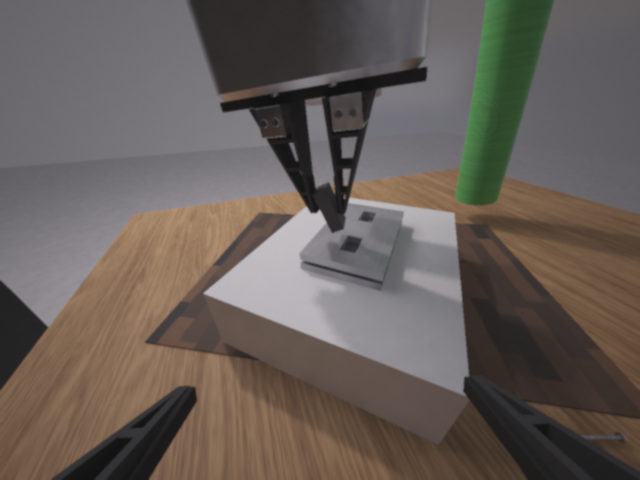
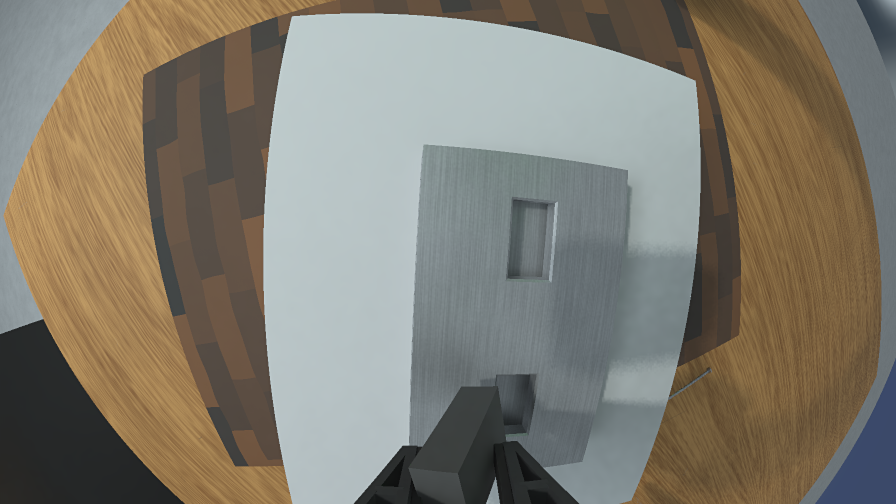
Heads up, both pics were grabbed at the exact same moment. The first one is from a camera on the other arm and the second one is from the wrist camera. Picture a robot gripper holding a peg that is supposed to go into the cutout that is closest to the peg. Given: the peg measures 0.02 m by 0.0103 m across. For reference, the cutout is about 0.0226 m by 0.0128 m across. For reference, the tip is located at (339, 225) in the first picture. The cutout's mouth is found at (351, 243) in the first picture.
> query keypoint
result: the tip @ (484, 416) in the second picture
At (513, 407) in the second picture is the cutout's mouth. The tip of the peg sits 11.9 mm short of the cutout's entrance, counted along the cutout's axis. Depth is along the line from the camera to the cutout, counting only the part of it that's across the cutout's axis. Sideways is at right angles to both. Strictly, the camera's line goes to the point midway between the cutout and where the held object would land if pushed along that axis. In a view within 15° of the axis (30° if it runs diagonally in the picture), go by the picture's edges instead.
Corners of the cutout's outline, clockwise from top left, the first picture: (348, 235), (362, 238), (354, 252), (338, 249)
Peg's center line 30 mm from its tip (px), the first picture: (323, 192)
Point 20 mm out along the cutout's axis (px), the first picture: (352, 221)
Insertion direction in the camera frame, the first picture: [0.02, 0.84, 0.54]
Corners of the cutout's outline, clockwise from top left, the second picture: (497, 376), (537, 375), (527, 434), (490, 436)
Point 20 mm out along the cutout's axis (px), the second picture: (532, 442)
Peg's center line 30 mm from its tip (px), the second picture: (448, 492)
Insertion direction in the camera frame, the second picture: [-0.10, -0.10, 0.99]
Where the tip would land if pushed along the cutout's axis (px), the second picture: (477, 396)
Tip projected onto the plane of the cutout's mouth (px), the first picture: (338, 237)

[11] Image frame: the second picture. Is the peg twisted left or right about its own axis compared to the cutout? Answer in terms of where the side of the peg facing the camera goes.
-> Left

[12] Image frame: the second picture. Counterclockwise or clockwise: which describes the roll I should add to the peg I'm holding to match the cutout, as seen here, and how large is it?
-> Clockwise, 14°.

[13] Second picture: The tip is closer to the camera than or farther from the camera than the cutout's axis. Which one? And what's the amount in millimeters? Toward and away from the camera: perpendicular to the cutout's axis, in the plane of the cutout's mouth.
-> Closer, 9 mm

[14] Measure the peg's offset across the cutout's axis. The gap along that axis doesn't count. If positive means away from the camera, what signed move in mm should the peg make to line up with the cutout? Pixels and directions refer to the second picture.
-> +9 mm

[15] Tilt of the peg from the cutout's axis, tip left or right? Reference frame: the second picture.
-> Right

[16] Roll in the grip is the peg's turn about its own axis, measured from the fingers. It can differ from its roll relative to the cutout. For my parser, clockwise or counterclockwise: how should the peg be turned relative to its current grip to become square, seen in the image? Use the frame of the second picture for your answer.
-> clockwise

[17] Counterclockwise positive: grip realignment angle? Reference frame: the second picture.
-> -9°

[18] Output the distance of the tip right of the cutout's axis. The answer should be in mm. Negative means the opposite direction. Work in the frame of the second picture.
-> -9
